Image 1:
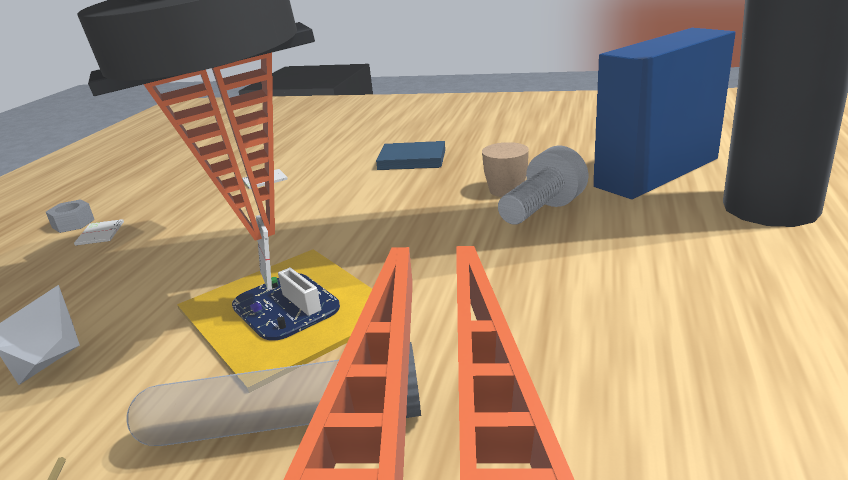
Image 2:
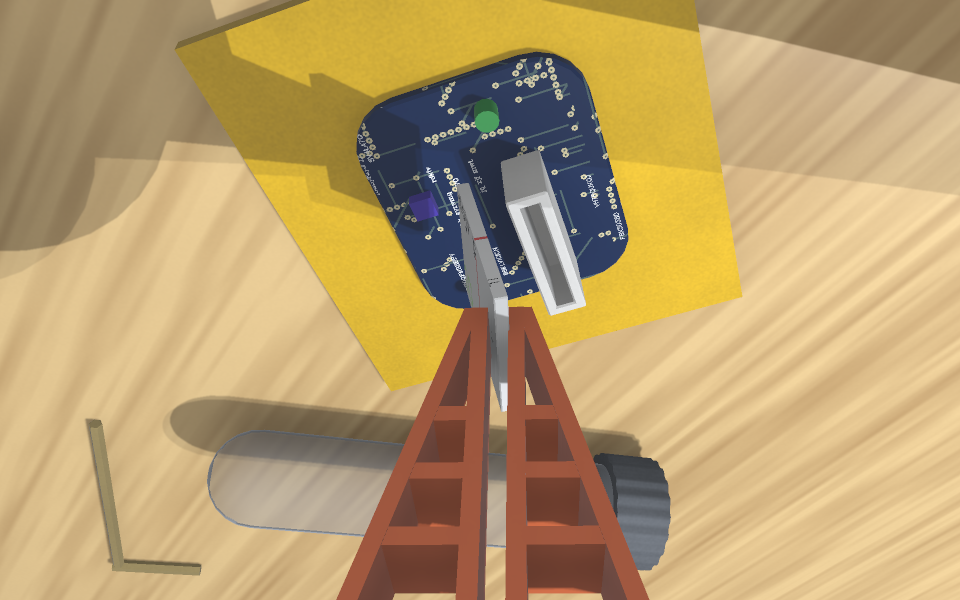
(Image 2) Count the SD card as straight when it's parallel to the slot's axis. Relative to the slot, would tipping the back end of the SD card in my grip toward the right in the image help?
No
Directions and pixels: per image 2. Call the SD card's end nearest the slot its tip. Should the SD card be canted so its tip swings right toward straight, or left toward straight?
Right
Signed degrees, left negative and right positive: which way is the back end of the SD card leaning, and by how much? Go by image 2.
+8°
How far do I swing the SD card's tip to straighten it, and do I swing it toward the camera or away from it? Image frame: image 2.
2°, toward the camera
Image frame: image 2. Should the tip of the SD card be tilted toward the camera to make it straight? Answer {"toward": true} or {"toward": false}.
{"toward": true}
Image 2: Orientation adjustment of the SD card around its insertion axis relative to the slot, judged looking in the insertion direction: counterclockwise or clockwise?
counterclockwise
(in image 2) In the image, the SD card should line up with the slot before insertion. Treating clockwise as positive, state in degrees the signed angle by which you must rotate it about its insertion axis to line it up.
-15°
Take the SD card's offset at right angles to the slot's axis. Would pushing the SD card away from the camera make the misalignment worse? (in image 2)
No
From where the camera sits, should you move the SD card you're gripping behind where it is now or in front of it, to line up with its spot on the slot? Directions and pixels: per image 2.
Behind
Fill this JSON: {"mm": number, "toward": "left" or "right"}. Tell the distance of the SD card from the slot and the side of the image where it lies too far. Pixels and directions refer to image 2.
{"mm": 14.5, "toward": "left"}
